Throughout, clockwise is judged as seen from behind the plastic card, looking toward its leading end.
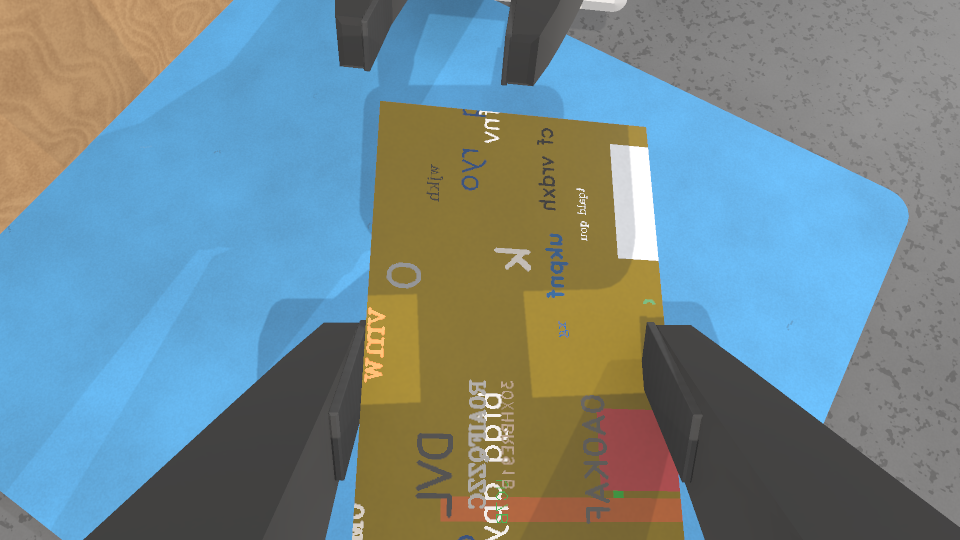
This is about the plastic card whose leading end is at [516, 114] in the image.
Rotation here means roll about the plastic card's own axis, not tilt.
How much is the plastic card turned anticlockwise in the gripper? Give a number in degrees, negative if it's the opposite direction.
-9
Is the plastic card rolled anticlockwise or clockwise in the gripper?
clockwise
